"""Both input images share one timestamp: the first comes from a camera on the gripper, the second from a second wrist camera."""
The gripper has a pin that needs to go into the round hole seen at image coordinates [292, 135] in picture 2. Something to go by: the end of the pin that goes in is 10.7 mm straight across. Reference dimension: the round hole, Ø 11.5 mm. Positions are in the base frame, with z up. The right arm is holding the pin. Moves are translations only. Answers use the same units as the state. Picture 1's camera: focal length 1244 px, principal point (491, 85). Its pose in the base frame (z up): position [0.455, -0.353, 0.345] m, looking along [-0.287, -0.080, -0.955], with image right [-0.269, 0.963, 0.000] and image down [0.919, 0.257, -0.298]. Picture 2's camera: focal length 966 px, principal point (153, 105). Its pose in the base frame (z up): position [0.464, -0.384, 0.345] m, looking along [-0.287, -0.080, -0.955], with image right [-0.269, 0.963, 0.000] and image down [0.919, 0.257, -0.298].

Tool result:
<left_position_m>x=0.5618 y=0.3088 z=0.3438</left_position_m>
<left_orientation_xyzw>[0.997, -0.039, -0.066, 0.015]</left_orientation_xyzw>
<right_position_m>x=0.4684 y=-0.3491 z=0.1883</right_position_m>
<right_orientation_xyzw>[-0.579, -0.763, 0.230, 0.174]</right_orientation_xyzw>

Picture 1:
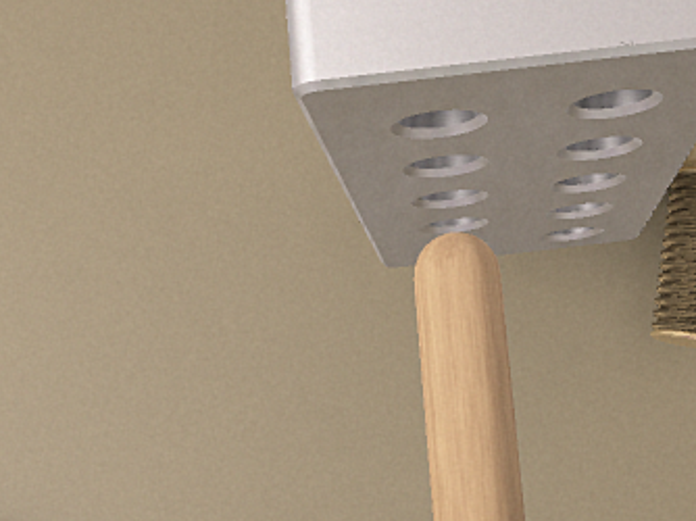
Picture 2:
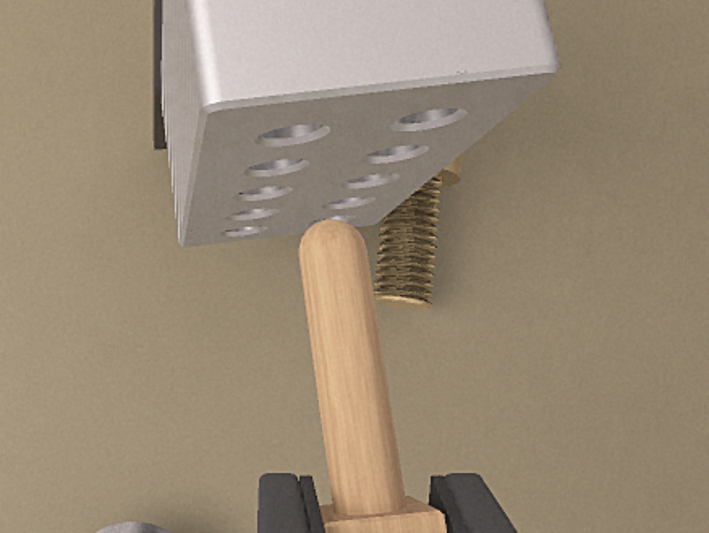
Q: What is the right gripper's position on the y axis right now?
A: -0.3491 m
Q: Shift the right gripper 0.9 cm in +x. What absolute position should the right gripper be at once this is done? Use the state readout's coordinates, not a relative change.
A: x=0.4774 y=-0.3491 z=0.1883
